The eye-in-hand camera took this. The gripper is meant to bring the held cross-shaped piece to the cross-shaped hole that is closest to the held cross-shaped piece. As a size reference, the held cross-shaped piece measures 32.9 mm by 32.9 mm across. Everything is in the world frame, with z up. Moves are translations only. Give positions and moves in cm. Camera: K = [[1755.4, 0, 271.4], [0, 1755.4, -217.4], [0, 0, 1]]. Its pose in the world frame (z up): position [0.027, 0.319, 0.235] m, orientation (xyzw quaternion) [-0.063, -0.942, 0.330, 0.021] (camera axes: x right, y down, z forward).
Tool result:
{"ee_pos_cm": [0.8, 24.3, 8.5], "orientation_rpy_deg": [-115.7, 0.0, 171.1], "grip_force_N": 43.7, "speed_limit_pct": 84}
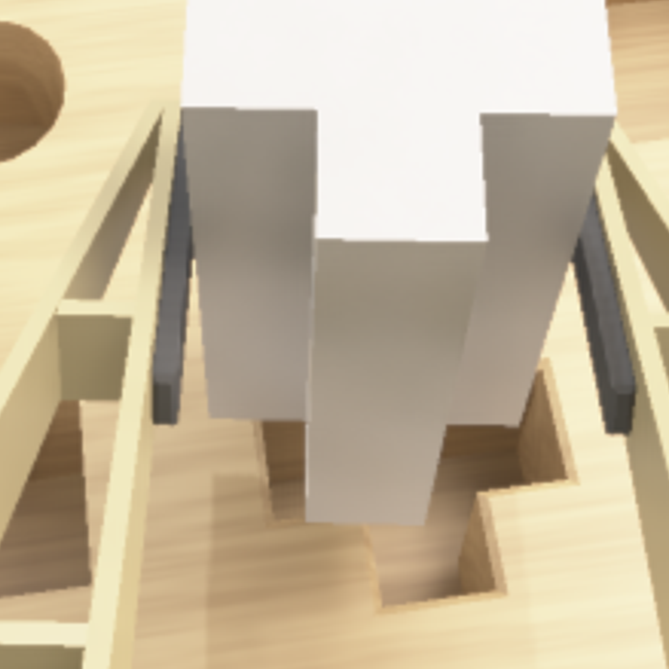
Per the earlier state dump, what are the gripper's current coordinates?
[0.8, 24.3, 8.5]
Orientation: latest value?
[-115.7, 0.0, 171.1]
